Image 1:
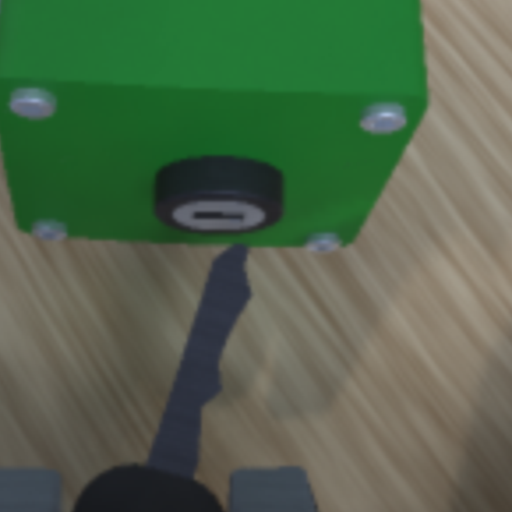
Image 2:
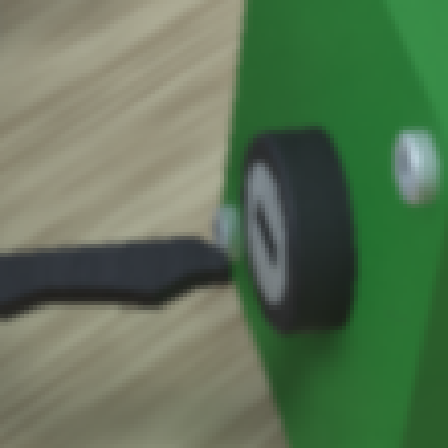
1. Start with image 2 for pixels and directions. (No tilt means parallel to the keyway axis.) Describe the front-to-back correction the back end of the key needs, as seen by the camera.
Leaning toward the camera
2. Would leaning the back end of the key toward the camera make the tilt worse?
No
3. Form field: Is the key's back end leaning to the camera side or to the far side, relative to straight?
The back end leans 21° to the far side.
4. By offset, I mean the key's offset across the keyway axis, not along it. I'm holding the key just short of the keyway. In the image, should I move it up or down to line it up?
up
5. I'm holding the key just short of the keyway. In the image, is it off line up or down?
down
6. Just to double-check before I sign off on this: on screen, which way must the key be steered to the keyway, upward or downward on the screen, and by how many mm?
Upward, 2.7 mm
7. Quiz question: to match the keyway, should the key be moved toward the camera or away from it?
Away from it
